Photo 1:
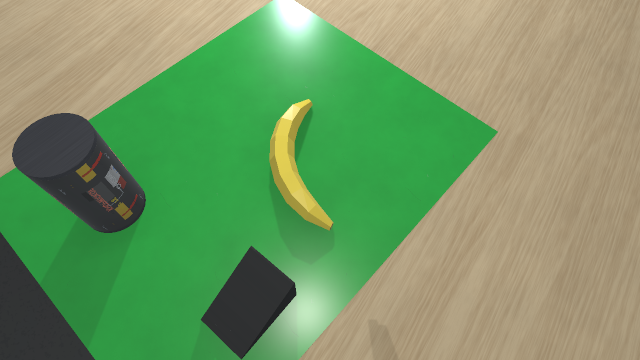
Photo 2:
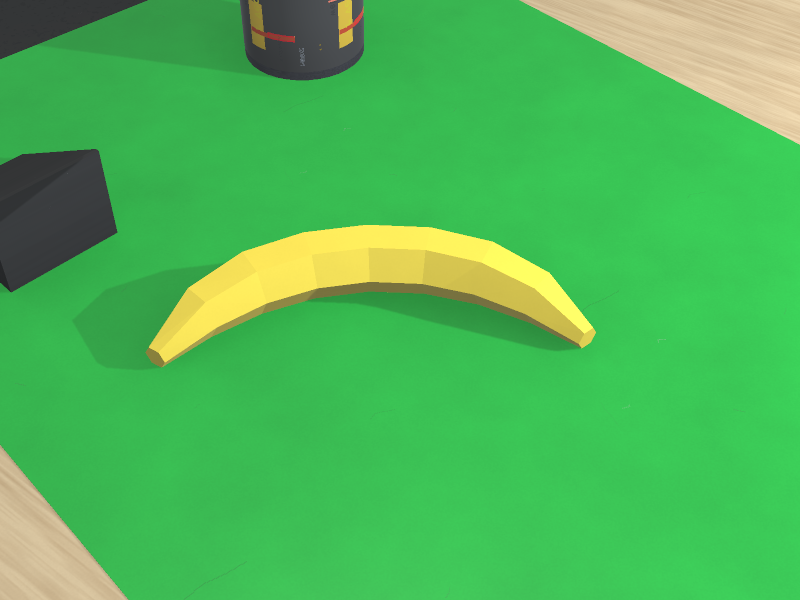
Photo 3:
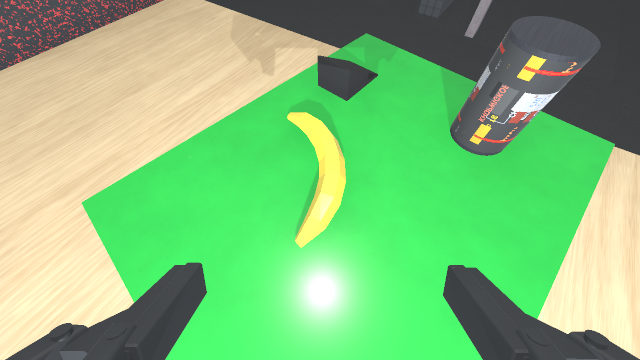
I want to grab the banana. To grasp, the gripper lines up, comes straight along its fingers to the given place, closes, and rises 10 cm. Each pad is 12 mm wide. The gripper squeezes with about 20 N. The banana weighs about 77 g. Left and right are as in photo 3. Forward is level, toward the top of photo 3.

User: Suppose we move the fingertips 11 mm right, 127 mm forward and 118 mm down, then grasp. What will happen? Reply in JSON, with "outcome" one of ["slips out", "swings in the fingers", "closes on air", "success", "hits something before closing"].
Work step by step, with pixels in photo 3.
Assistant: Open fingertips: (288, 176) and (376, 176)
Their height above the table: 9 mm
Way in: clear.
The fingers overlap it by 31 mm from their tips.
Width at the pads: 30 mm
Once gripped, the pads press on it about 10° from head-on.
Weight: about 77 g
Center of mass: (322, 162)
The pads can hold that.
Answer: {"outcome": "success"}

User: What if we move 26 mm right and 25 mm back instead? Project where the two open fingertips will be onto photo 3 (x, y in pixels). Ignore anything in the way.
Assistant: (261, 354) and (542, 358)
